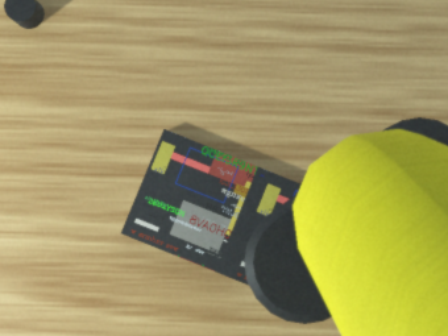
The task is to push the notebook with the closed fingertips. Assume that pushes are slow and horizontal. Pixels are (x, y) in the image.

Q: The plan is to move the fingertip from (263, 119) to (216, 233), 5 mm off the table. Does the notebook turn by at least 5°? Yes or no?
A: No
